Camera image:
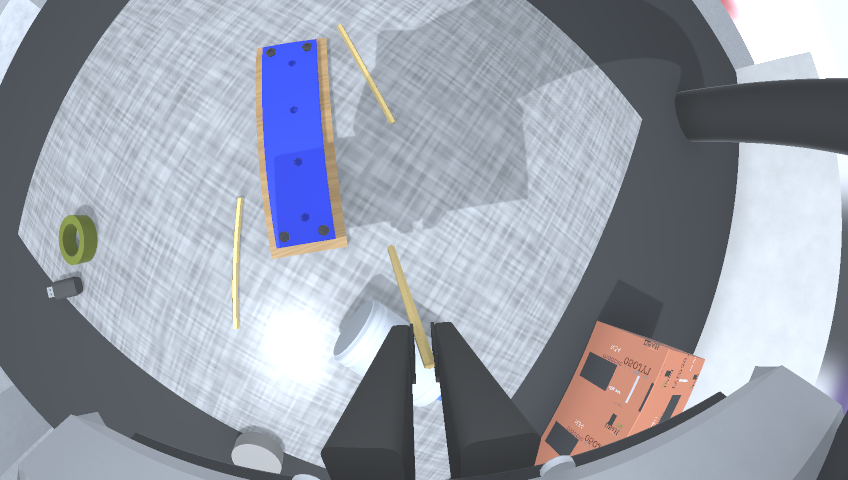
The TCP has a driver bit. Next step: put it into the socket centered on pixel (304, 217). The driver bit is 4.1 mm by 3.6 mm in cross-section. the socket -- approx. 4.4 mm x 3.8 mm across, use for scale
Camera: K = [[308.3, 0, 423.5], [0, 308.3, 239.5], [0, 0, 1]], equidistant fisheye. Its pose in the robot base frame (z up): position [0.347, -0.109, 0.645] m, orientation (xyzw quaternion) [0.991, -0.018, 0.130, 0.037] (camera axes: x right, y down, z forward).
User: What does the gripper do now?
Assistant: Tilt the driver bit's rear end 22° up in the image, pivoting on its tip. Turn it 3° counterclockwise, as seen from its rear end. Shift the driver bit 0.0447 m left and 0.0163 m up in the image. Then push it straight in.
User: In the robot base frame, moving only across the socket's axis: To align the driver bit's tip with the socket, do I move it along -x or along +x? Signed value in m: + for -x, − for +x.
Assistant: 0.0442
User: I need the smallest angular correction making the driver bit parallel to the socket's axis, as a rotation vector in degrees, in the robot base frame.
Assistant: [-22, 1, 0]
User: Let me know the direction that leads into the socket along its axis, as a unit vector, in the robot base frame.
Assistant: [0.00, 0.00, -1.00]
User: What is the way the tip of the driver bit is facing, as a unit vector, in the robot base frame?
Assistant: [0.01, 0.37, -0.93]
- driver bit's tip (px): (390, 248)
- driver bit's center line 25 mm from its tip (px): (399, 273)
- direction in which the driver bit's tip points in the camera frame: [-0.24, -0.43, 0.87]
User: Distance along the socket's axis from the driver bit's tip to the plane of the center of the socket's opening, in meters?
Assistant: Hard to tell when looking along the axis: roughly 0.0040 to 0.0210 m. A look from the side would settle it.
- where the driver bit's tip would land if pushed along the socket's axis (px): (388, 246)
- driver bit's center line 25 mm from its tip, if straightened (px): (399, 253)
